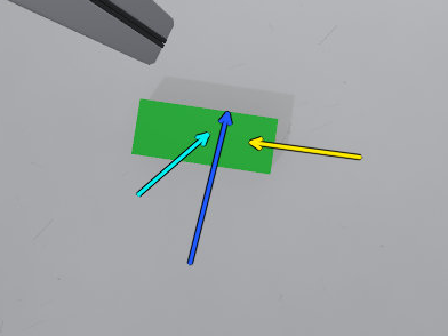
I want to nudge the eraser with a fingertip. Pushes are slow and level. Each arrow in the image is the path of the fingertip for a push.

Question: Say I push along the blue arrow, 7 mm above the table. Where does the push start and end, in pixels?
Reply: From (190, 263) to (227, 113)

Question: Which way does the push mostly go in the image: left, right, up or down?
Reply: up

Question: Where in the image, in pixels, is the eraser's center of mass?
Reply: (206, 136)

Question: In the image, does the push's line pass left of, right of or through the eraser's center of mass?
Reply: Right of it

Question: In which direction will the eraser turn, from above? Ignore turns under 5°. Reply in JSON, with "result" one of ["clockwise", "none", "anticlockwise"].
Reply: {"result": "anticlockwise"}
